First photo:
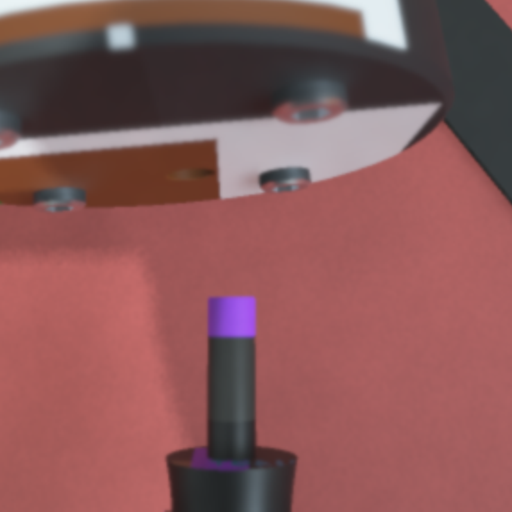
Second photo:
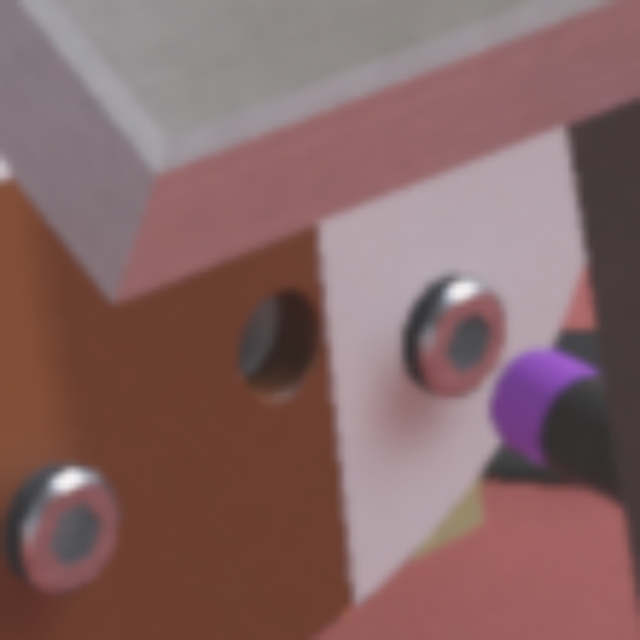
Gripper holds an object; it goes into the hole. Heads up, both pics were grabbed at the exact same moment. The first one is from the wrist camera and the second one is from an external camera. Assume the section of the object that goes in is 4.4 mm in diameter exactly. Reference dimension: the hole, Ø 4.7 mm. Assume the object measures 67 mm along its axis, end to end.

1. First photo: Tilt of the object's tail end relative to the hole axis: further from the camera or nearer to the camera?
Further
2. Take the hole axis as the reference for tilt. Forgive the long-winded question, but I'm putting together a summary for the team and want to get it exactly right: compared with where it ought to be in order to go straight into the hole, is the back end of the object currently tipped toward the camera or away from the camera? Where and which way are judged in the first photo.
Away
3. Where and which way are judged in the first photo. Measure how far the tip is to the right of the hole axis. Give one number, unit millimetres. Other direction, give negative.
3
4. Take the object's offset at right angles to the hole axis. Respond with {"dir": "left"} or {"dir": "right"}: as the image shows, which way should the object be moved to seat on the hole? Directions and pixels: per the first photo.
{"dir": "left"}
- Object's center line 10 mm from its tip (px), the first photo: [231, 413]
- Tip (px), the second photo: [527, 395]
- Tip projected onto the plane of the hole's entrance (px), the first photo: [220, 172]
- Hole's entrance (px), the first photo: [191, 174]
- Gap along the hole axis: 12 mm
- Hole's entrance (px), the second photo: [281, 344]
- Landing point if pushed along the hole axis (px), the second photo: [330, 320]
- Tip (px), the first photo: [231, 297]
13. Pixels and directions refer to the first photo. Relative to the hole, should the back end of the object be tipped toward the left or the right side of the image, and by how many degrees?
Toward the right side, 5 degrees
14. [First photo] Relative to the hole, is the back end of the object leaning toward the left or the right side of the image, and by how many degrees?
Toward the left side, 5 degrees
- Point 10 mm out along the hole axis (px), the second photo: [443, 408]
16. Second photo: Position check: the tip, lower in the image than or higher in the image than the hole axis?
Higher
